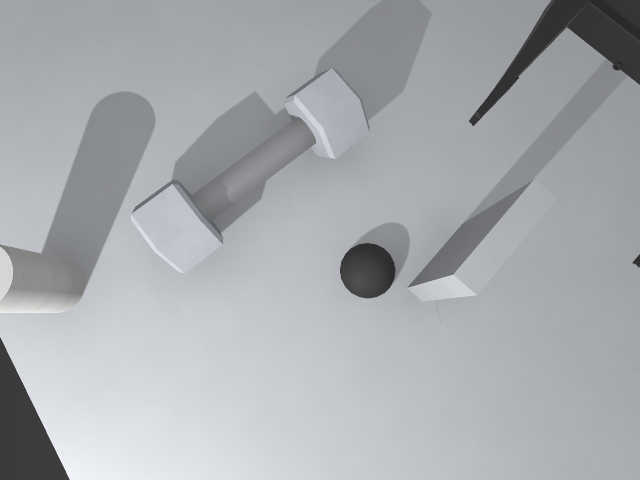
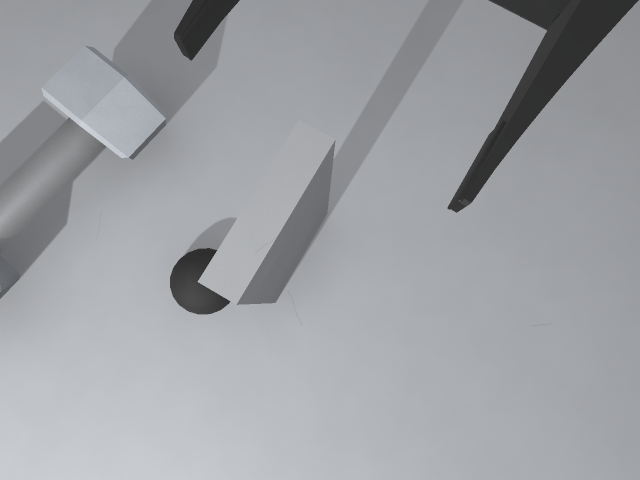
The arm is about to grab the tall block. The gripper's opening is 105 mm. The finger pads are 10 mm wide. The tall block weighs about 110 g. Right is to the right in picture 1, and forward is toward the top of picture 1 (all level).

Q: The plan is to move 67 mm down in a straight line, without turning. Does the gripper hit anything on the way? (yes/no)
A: no
